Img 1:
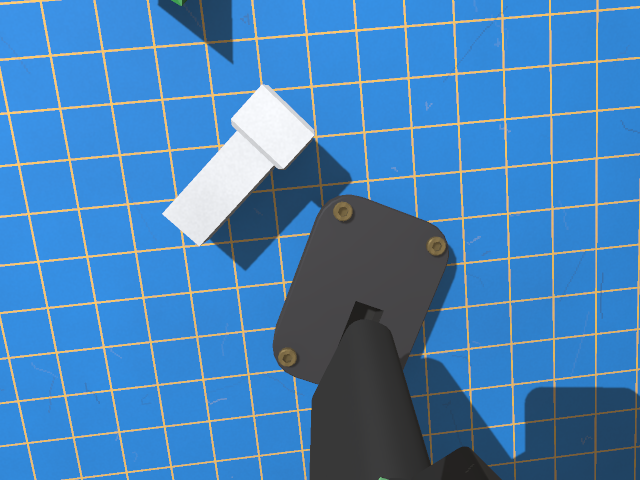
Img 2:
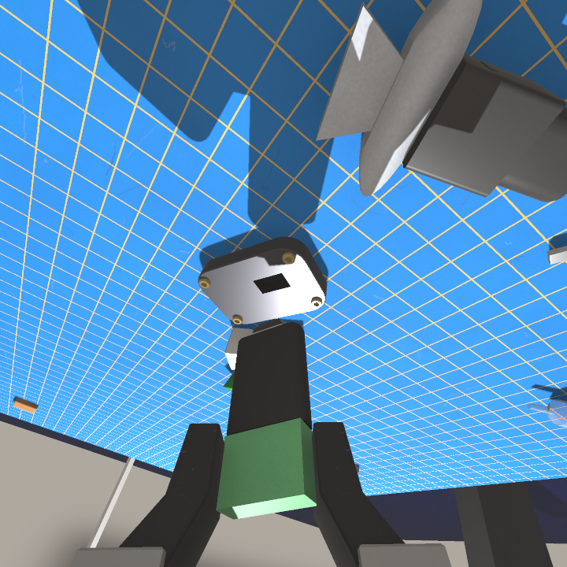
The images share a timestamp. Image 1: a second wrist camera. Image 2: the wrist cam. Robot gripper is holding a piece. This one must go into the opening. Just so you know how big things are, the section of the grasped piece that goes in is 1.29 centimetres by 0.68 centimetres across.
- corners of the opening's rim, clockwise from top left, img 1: [355, 300], [383, 310], [365, 357], [337, 348]
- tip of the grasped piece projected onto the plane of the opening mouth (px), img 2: [279, 292]
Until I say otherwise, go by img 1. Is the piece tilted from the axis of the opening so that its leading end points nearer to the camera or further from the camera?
nearer
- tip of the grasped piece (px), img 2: [271, 325]
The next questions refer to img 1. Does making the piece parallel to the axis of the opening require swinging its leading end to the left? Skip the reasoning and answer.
yes
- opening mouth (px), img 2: [271, 283]
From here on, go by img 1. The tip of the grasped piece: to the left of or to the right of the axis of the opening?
left
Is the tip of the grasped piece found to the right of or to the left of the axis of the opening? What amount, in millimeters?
5 mm left
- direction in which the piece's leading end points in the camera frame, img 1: [0.00, -0.33, 0.94]
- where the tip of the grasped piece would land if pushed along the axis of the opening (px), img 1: [340, 324]
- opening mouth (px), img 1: [360, 329]
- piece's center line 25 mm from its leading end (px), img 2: [269, 378]
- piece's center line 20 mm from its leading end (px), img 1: [355, 415]
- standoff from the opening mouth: 19 mm
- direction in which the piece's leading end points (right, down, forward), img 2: [-0.01, -0.63, 0.77]
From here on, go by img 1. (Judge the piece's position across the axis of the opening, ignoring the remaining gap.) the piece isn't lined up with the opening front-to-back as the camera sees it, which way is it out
forward, toward the camera
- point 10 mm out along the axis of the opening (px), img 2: [267, 300]
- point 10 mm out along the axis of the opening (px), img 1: [366, 343]
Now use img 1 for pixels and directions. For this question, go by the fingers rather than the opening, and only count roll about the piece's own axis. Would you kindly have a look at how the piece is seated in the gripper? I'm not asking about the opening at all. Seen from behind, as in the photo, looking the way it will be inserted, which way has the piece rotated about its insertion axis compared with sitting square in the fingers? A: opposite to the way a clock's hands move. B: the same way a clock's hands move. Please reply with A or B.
A
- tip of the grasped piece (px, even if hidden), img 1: [348, 352]
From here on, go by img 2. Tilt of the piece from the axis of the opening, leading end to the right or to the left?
left
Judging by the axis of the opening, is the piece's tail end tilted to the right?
yes
